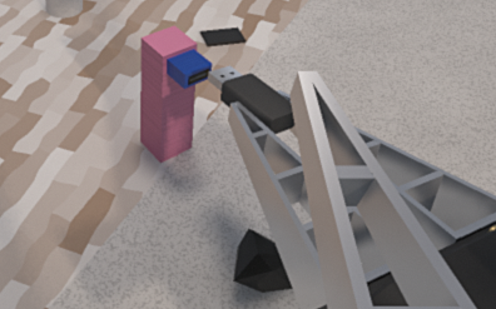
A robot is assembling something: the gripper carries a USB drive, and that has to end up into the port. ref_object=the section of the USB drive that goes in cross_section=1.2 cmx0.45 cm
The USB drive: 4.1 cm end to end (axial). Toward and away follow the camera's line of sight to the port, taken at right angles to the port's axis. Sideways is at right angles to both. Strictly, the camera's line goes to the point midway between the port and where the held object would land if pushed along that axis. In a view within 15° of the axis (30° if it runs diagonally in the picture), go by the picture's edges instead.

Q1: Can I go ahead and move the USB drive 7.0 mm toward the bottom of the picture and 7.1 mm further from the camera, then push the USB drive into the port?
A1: No. Tilt the USB drive's back end 4° further from the camera, pivoting on its tip. Roll it 5° anticlockwise, as seen from its back end. Then make that move, and guide it straight in.

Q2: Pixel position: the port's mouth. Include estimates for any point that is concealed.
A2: (198, 76)

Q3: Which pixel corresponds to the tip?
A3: (218, 72)

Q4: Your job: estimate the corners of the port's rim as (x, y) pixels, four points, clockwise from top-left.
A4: (188, 76), (209, 67), (209, 76), (187, 85)

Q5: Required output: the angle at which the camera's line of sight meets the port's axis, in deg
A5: 52

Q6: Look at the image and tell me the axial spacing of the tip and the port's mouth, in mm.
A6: 12.9

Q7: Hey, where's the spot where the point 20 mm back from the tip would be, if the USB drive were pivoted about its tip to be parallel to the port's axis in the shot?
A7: (249, 97)

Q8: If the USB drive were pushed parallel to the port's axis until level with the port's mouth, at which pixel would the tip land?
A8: (200, 58)
